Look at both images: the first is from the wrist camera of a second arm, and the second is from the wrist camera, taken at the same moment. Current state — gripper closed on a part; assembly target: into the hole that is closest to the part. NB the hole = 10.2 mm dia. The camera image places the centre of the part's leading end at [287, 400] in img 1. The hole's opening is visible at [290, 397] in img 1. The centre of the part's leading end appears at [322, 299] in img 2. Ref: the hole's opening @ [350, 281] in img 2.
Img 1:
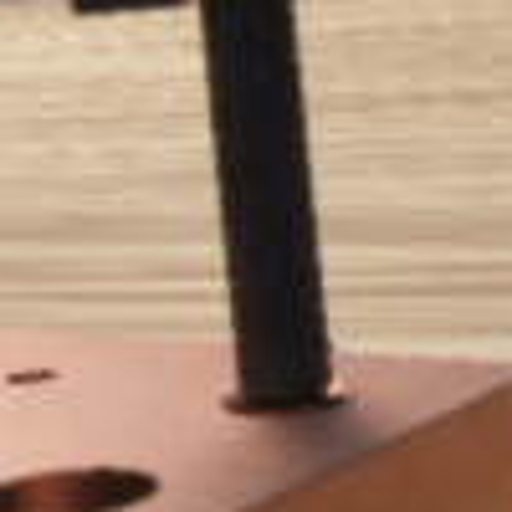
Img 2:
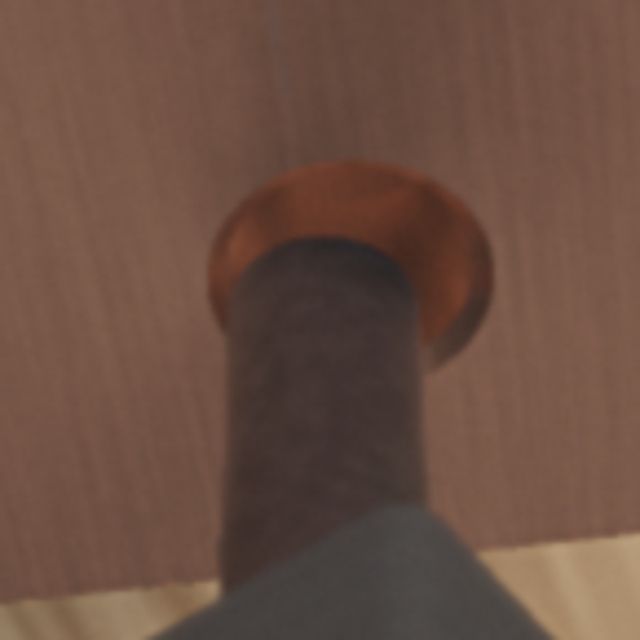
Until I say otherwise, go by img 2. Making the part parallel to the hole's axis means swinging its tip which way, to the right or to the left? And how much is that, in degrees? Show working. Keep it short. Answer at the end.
Tip at [322, 299]
10 mm back along its center line: [325, 453]
If it were straight, that would be at [325, 453]
The difference has a component of 0.0 px to the left
At about 26.07 px/mm, that's 0.0 / 26.07 = 0.0 mm
Its tail end leans asin(0.0 / 10) = 0° that way
So: 0 degrees
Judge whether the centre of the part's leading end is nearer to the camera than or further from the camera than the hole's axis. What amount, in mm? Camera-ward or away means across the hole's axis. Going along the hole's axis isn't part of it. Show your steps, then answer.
Img 2: tip at [322, 299], hole at [350, 281]
Img 1: tip at [287, 400], hole at [290, 397]
Let g be the gap along the axis, d the offset away from img 2's camera, and s the offset to the right in img 2
s ≈ -1.2 mm
In img 2 it looks 0.7 mm out along the axis: 0.58 g + 0.81 d + 0.01 s = 0.7
In img 1 it looks -0.2 mm out along the axis: 0.97 g - 0.16 d + 0.17 s = -0.2
Solving: g = 0.1 mm, d = 0.8 mm
So: Further, 0.8 mm
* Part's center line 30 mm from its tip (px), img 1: [249, 38]
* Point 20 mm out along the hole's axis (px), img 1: [265, 158]
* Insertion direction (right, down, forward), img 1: [0.10, 0.99, 0.04]
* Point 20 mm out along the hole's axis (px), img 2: [359, 612]
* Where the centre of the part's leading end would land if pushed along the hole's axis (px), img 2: [322, 297]
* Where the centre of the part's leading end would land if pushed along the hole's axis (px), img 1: [287, 402]
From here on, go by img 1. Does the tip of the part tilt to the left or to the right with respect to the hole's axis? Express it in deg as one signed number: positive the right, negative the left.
0
